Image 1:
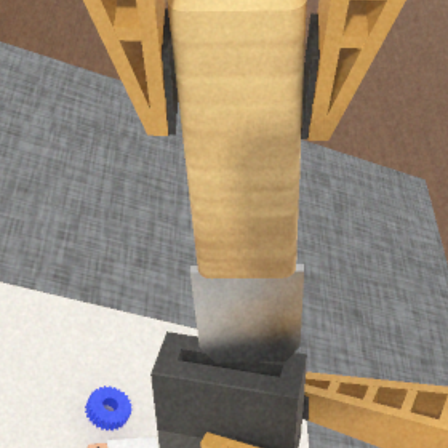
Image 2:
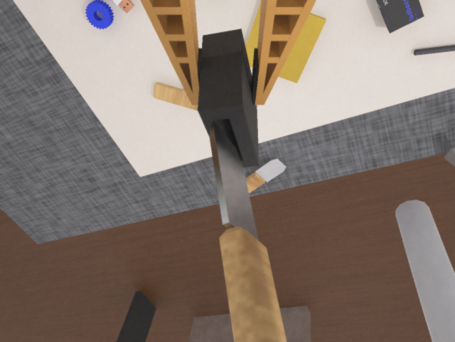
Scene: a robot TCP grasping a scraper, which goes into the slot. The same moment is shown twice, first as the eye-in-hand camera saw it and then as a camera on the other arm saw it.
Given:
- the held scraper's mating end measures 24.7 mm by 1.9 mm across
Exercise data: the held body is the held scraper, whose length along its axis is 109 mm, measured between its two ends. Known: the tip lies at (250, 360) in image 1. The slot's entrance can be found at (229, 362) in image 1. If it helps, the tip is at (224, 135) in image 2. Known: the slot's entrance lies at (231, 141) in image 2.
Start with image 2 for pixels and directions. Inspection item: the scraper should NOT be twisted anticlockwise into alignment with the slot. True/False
True
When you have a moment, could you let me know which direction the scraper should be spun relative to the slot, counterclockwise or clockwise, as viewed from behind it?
Clockwise
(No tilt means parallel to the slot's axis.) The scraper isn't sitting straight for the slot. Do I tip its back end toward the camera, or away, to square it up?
Away
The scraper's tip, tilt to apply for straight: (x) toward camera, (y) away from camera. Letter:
x
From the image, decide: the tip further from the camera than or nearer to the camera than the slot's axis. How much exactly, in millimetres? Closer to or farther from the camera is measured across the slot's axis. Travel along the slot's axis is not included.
4.5 mm nearer
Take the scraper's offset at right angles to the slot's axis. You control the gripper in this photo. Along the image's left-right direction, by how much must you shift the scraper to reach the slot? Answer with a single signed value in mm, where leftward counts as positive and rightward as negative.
-2.6 mm
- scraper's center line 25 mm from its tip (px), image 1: (248, 304)
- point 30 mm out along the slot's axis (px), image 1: (228, 277)
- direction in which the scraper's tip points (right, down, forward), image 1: [0.01, 0.60, 0.80]
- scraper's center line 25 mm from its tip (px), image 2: (235, 197)
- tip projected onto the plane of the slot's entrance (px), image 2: (224, 134)
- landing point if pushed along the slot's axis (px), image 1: (250, 361)
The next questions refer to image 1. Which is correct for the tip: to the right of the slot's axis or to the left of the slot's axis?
right
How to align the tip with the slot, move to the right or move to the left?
left
